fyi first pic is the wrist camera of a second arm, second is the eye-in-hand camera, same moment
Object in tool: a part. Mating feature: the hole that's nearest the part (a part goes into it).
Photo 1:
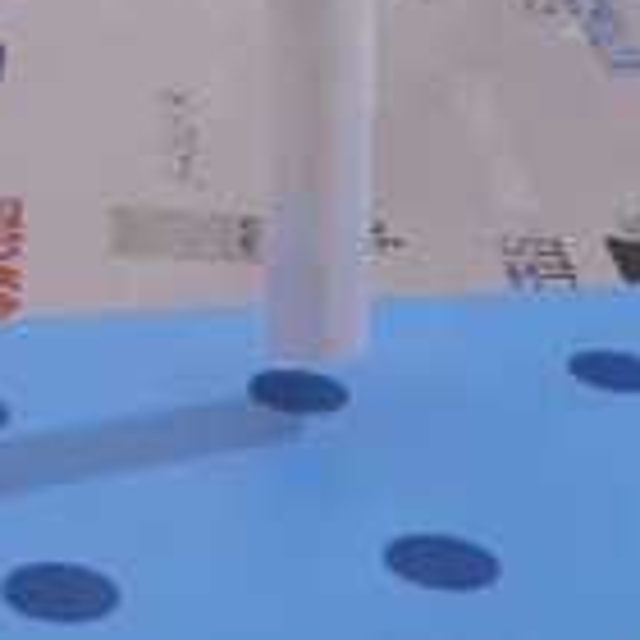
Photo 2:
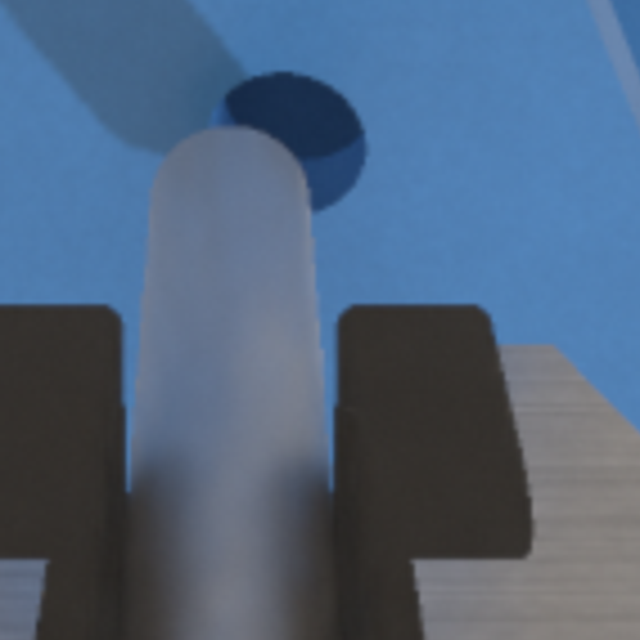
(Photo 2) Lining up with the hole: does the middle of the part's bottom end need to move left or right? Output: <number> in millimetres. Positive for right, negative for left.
2.1

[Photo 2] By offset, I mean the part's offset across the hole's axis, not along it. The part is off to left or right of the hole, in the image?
Left
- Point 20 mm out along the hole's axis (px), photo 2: x=237, y=335
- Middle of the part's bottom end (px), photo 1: x=314, y=349
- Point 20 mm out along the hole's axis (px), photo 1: x=329, y=163
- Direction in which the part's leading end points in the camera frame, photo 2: [0.00, -0.48, 0.88]
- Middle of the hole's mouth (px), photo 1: x=298, y=391

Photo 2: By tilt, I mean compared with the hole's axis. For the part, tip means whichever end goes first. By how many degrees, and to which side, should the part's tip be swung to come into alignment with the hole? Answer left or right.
6 degrees, right

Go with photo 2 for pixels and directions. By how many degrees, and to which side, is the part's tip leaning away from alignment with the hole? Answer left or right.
6 degrees, left
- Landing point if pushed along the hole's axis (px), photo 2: x=242, y=157
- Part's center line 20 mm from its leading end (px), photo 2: x=229, y=358
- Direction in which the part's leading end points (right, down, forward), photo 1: [0.04, 0.92, 0.39]
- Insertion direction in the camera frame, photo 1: [-0.06, 0.85, 0.53]

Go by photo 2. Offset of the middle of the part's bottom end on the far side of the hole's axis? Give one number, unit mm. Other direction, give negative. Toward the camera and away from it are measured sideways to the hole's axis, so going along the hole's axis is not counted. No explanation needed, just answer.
1.4

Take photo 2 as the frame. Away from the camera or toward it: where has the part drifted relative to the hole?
Away from it
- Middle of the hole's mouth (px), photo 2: x=286, y=145
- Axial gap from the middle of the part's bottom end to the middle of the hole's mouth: 5.0 mm
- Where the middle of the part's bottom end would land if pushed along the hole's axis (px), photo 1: x=307, y=404

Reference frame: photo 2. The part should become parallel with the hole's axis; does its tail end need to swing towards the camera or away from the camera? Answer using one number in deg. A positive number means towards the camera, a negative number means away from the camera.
-9

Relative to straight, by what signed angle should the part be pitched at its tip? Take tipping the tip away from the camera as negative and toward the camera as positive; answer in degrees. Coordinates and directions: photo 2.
+9°
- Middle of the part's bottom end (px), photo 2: x=229, y=201
